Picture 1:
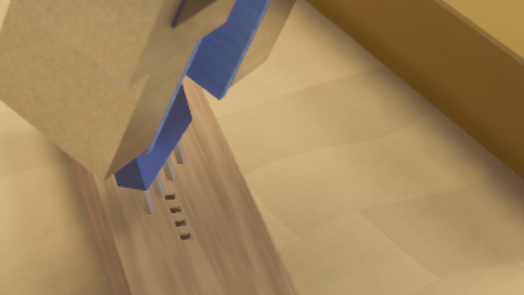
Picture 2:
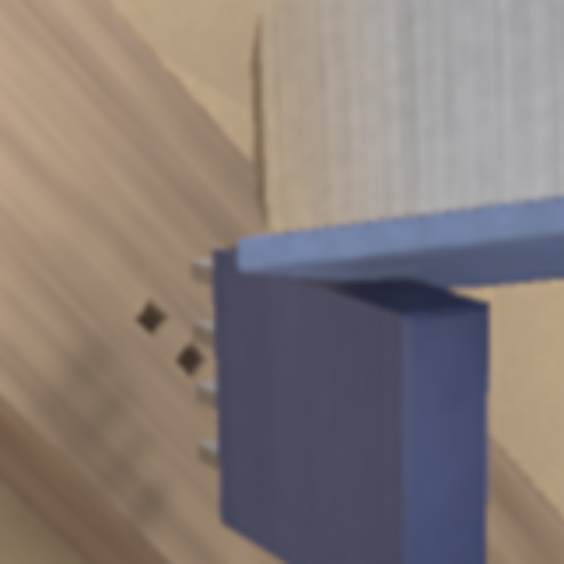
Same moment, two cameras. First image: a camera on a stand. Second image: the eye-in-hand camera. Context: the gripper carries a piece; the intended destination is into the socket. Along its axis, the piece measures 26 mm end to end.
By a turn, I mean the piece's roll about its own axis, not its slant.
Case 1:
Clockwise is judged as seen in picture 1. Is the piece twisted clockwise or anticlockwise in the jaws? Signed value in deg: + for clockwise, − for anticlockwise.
-7
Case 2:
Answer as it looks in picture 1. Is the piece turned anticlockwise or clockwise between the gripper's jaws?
anticlockwise
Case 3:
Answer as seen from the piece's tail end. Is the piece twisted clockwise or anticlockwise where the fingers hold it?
anticlockwise
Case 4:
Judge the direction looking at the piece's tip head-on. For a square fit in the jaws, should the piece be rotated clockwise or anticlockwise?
anticlockwise
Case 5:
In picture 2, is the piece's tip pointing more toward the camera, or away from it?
away
